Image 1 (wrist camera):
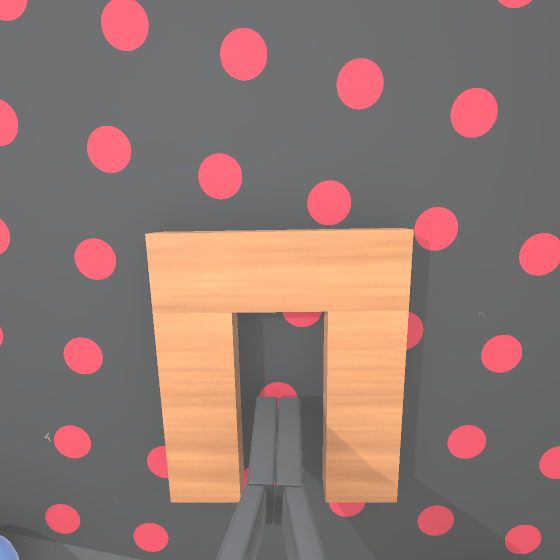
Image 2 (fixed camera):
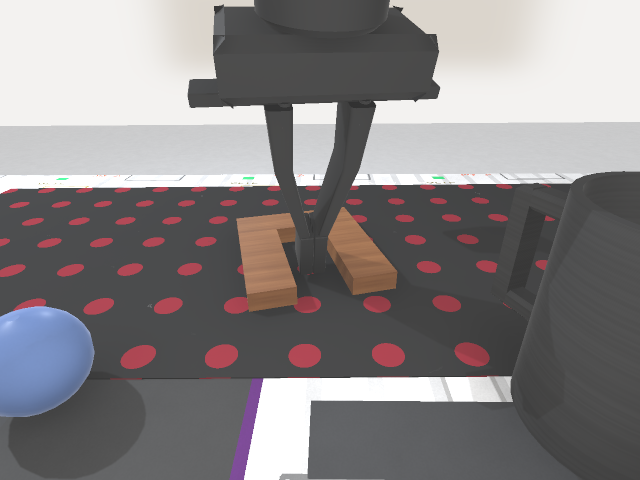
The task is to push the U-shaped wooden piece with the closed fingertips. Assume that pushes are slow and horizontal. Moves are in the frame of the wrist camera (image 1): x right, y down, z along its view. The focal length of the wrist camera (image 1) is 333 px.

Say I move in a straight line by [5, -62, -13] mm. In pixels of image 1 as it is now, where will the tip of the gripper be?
[291, 256]

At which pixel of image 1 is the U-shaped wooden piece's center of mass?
[280, 357]

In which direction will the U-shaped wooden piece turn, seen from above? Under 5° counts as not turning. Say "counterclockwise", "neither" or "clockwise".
neither
